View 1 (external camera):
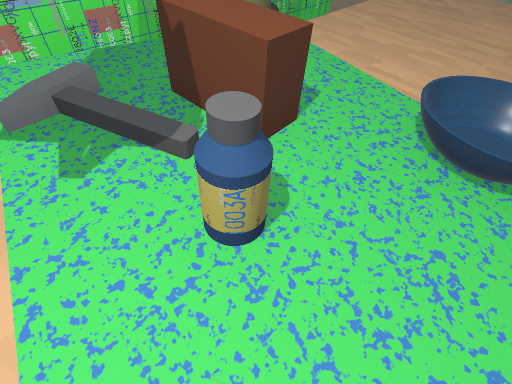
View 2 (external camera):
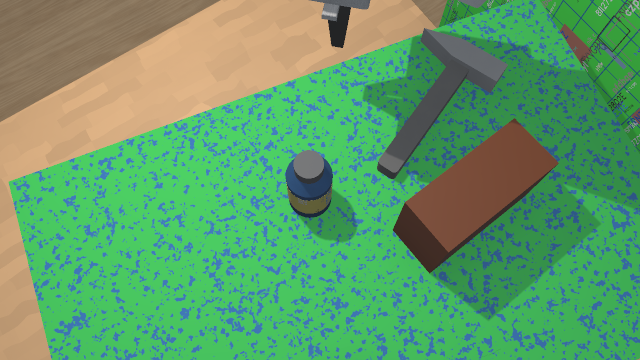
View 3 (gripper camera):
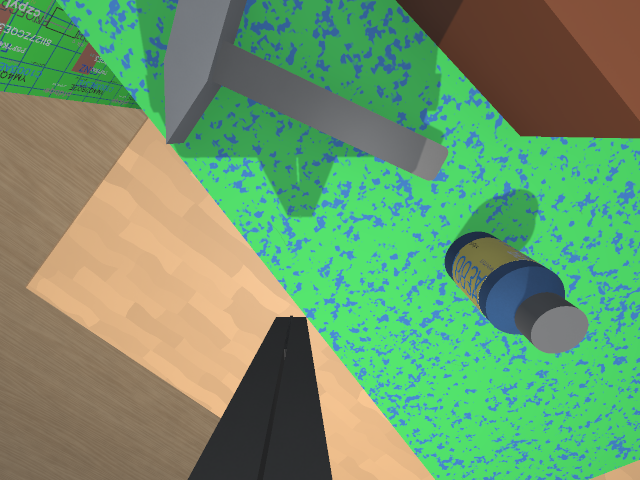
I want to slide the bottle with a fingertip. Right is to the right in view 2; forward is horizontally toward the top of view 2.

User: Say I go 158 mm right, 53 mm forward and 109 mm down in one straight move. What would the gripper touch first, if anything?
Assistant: The hammer
